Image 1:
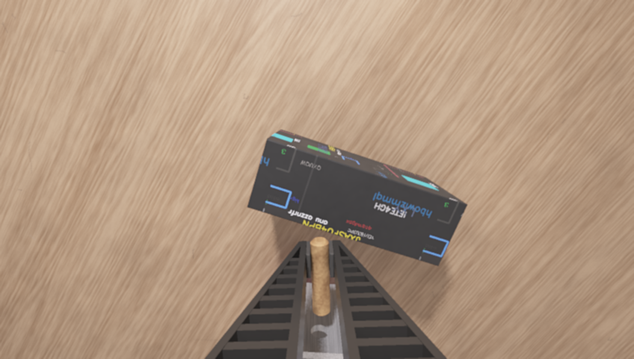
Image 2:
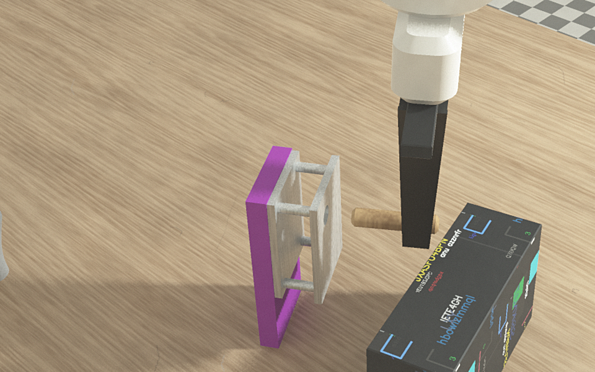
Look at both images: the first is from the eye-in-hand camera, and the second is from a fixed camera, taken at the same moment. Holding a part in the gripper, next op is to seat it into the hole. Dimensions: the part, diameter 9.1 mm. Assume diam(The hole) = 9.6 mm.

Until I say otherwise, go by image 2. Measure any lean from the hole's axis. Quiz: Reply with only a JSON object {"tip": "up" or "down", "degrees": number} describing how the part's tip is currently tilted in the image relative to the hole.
{"tip": "down", "degrees": 2}
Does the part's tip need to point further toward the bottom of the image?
No
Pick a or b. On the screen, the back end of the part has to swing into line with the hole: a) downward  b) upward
a
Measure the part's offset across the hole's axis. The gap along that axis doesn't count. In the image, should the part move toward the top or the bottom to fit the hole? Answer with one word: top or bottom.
bottom
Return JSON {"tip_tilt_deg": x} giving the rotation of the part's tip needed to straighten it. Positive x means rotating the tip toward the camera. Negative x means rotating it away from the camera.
{"tip_tilt_deg": -5}
